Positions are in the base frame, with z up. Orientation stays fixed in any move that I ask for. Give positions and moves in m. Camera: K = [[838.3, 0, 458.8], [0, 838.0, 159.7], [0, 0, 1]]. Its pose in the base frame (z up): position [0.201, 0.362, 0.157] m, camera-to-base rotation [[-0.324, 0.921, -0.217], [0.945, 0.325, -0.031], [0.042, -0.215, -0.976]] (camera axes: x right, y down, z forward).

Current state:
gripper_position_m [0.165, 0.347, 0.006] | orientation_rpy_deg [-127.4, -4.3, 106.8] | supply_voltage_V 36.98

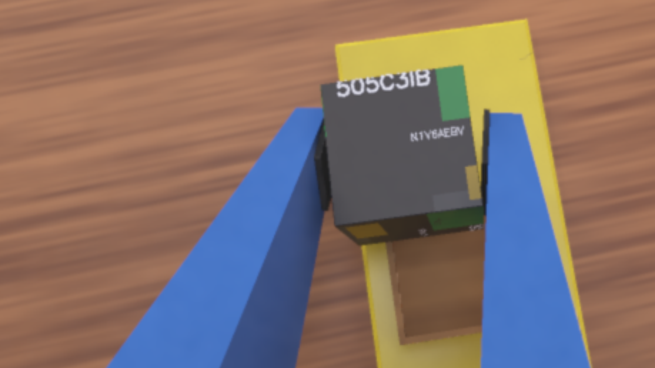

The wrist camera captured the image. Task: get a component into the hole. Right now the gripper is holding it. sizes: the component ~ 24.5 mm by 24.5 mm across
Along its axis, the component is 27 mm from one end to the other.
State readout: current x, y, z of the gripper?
[0.165, 0.347, 0.006]
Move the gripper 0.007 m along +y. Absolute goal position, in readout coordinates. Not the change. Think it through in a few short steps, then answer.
Now at [0.165, 0.347, 0.006]
Move by [0.000, 0.007, 0.000]
x: 0.165 + 0.000 = 0.165
y: 0.347 + 0.007 = 0.354
z: 0.006 + 0.000 = 0.006
=> [0.165, 0.354, 0.006]
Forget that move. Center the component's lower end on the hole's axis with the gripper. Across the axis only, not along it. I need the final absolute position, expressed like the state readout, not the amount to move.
[0.178, 0.361, 0.006]
